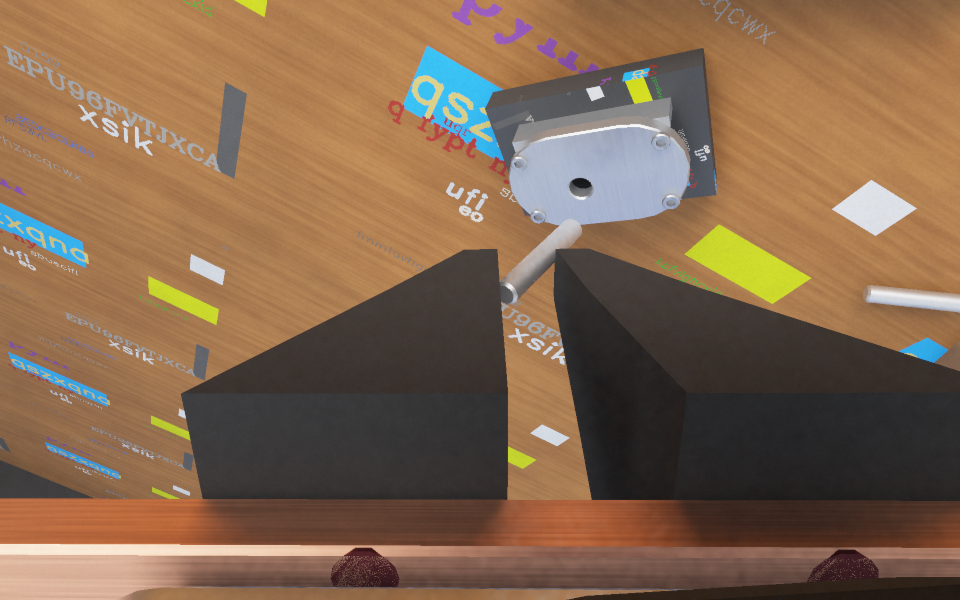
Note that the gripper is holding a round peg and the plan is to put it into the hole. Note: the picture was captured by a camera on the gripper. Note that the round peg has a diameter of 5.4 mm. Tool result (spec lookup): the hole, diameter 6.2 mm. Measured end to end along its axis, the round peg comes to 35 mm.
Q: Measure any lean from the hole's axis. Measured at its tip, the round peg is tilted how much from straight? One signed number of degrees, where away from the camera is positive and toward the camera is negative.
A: +12°

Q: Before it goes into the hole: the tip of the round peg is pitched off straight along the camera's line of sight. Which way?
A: Away from the lens

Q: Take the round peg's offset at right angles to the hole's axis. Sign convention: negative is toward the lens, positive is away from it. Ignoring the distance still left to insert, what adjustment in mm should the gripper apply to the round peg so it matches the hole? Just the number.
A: 1

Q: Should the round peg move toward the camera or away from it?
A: away

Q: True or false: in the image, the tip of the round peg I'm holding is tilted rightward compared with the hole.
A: True
